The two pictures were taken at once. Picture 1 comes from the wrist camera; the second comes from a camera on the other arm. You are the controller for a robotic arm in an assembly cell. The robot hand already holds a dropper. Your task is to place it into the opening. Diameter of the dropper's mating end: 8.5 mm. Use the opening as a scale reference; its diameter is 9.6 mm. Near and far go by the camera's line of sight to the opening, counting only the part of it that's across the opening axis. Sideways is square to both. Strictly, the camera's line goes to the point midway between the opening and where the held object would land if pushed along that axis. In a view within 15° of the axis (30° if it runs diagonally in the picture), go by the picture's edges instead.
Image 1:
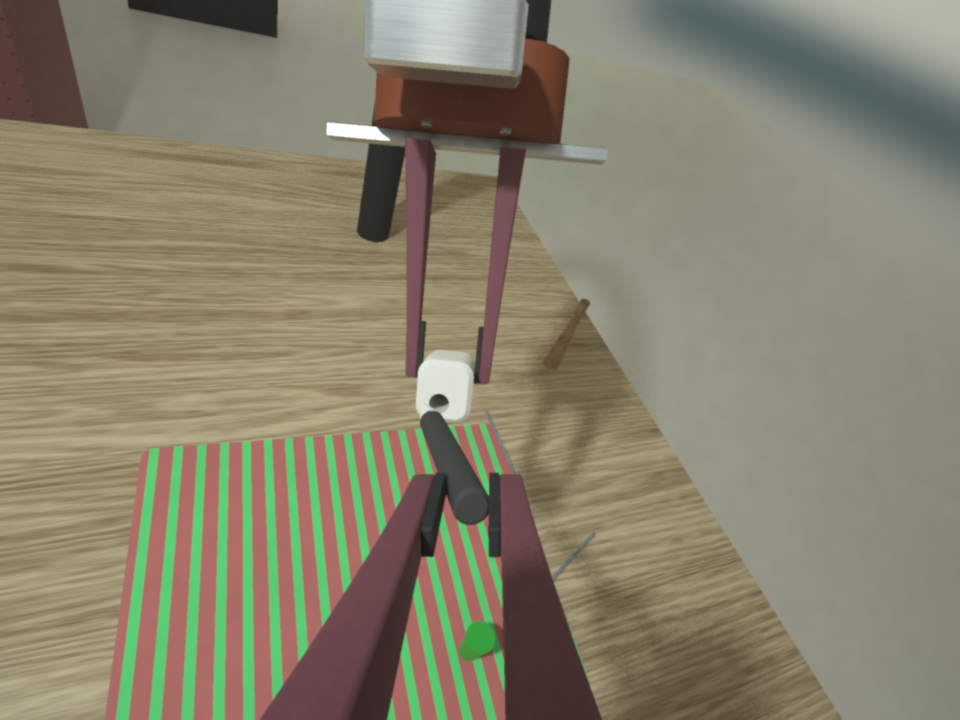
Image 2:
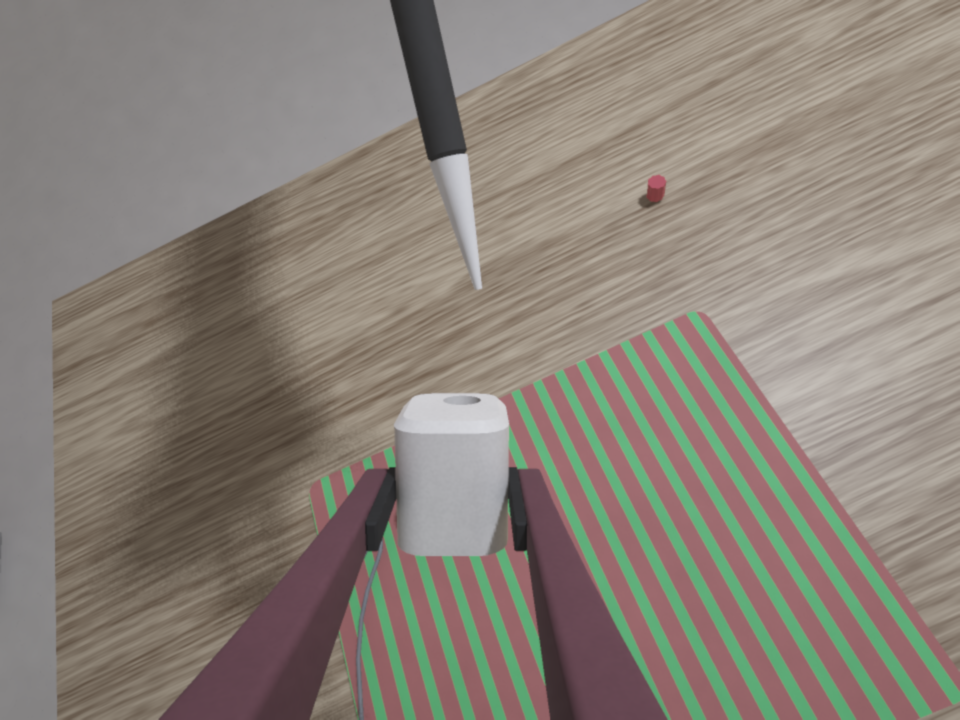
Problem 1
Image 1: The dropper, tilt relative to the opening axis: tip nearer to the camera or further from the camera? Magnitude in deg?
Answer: further, 8°

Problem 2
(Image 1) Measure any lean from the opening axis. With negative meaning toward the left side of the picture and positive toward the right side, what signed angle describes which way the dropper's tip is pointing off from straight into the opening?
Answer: -11°

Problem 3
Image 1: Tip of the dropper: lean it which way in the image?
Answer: Right

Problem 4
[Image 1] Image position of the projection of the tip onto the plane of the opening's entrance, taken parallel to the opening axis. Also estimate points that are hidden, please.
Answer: [431, 388]

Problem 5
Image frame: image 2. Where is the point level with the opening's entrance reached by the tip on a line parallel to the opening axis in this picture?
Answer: [478, 407]

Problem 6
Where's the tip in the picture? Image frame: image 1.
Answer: [423, 404]

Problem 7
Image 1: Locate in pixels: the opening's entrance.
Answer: [438, 403]

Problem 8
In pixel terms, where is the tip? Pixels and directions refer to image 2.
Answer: [478, 289]

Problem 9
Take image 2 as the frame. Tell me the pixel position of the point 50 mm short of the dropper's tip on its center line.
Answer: [424, 53]

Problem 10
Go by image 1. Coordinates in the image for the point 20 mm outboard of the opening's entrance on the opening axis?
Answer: [434, 415]

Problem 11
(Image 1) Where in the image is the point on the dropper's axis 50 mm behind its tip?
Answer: [439, 437]

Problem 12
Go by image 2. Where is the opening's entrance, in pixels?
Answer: [462, 400]

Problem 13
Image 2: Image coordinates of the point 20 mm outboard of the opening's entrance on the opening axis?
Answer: [461, 320]

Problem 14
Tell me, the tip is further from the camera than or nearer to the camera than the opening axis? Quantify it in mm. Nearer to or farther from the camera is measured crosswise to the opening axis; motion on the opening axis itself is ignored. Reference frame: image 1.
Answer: nearer, 5.1 mm

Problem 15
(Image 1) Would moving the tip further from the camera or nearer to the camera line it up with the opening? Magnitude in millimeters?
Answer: further, 5.1 mm

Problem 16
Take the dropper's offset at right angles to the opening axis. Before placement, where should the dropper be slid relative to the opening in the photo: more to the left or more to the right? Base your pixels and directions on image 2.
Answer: It should be slid more to the left.

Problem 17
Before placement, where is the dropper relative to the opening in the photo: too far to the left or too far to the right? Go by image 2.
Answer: It's too far to the right.
